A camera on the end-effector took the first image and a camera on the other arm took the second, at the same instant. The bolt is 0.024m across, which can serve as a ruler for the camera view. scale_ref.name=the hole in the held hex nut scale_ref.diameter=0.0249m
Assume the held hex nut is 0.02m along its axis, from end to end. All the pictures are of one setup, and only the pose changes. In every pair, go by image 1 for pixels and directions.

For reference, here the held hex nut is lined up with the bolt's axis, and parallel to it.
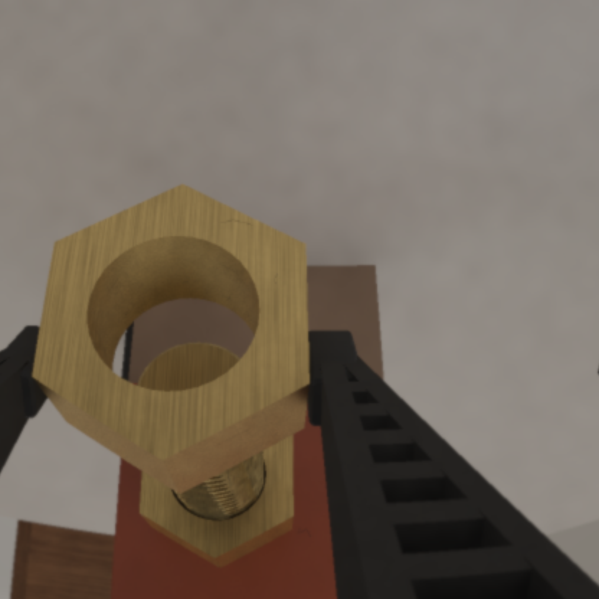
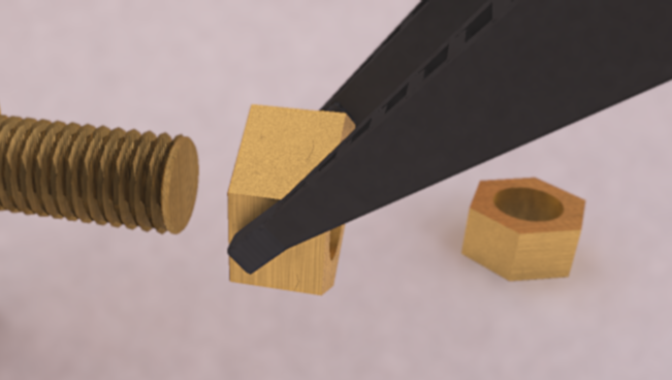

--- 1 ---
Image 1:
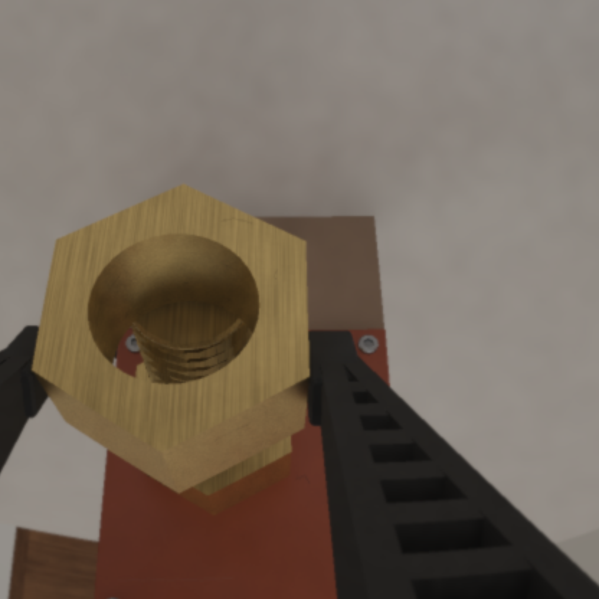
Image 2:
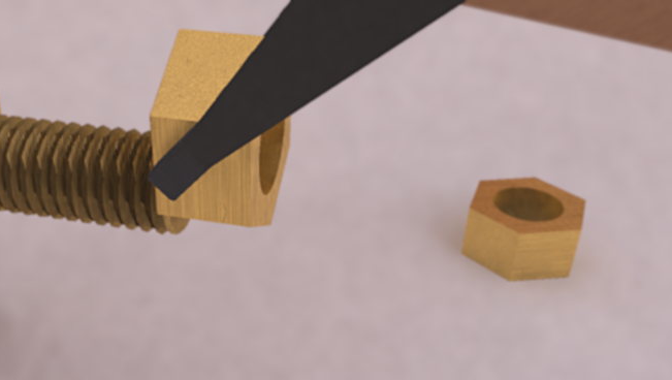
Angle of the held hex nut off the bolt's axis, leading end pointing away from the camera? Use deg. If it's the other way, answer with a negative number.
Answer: 0

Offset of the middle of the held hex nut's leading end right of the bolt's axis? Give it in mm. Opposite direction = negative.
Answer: -2.9

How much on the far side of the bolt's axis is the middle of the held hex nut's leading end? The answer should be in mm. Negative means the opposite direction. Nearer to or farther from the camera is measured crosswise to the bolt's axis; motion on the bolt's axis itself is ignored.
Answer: -15.1
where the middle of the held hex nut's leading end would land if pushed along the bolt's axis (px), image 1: (187,367)
